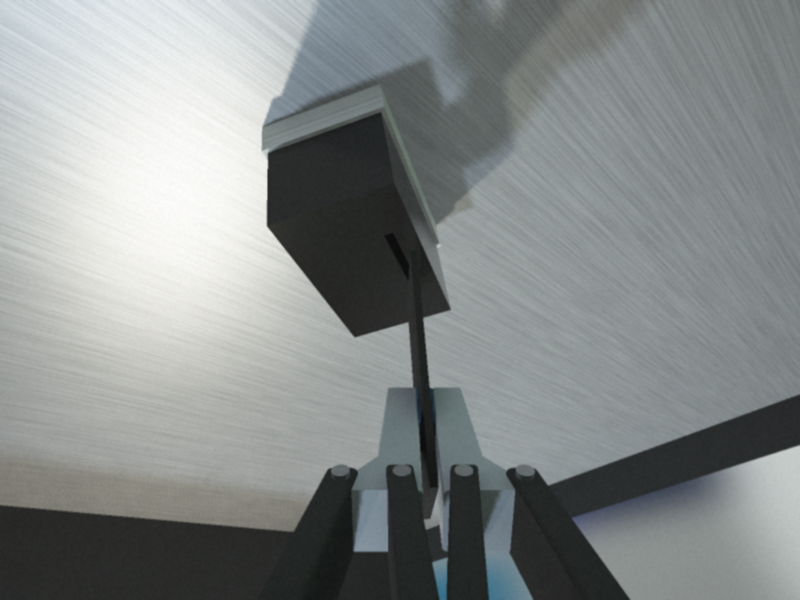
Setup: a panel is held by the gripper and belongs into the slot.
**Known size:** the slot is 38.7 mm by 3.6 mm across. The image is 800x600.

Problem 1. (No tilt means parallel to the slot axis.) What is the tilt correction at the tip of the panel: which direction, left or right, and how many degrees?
Left, 4.5°
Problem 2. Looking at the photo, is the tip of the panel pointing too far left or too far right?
It's pointing too far right.
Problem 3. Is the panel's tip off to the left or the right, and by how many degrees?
The right, 4.5°
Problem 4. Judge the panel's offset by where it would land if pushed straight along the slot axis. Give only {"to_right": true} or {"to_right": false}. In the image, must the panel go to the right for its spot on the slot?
{"to_right": false}
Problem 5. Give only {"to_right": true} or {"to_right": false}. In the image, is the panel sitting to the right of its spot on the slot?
{"to_right": true}
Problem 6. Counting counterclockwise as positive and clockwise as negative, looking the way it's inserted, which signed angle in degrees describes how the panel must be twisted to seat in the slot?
18.5°
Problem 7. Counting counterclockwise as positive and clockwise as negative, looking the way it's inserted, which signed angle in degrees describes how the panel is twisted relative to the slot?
-18.5°
